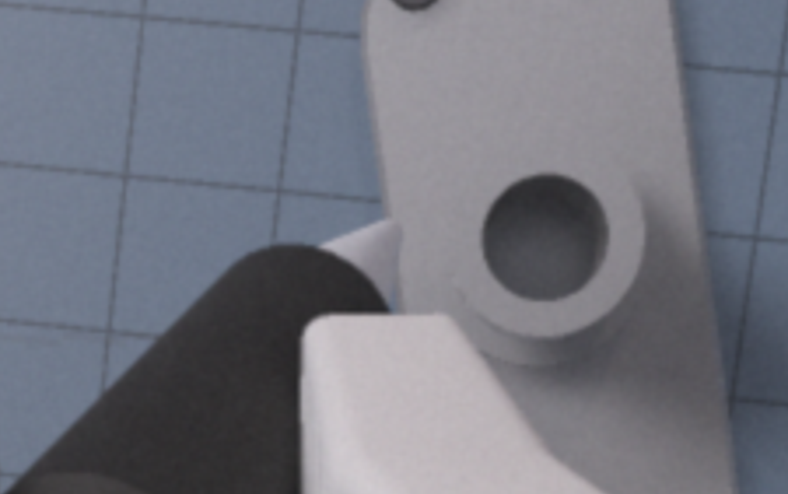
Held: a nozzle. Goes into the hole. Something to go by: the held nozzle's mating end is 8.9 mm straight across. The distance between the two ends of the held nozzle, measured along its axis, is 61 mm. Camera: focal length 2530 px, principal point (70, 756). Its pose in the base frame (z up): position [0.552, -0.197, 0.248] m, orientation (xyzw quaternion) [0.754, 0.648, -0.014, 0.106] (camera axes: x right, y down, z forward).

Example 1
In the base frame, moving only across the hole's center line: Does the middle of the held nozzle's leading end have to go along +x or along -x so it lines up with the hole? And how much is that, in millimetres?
0 mm
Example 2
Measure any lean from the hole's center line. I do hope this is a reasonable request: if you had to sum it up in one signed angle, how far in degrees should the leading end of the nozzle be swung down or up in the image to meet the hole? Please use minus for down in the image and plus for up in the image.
-18°
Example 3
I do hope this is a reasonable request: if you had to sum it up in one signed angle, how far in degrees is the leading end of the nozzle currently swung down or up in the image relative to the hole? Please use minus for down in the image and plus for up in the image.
+18°
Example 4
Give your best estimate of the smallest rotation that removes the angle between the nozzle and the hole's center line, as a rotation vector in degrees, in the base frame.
[-13, -16, 0]
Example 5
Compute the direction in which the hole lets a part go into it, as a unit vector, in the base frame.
[0.00, 0.00, -1.00]
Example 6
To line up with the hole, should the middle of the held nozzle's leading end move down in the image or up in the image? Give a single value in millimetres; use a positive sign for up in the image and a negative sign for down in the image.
2
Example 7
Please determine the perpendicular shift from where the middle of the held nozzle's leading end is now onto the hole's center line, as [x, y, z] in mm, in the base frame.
[0.2, 10.6, 0.0]
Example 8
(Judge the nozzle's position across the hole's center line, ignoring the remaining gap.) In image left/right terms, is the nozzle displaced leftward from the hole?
Yes
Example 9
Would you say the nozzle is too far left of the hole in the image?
Yes
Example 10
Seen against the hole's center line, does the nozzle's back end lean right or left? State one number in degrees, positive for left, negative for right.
10
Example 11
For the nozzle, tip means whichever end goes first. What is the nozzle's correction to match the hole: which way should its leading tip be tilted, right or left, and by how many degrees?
Left, 10 degrees
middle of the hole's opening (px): (545, 237)
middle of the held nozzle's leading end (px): (389, 232)
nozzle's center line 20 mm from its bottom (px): (312, 325)
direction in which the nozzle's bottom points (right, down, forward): [0.32, -0.44, 0.84]
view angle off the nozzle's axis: 19°
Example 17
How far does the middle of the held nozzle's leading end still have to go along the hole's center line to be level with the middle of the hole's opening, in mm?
Can't tell exactly when looking along the axis: probably 18 to 39 mm. A side view would help.
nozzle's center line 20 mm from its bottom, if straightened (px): (376, 211)
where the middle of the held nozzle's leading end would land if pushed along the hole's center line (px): (405, 259)
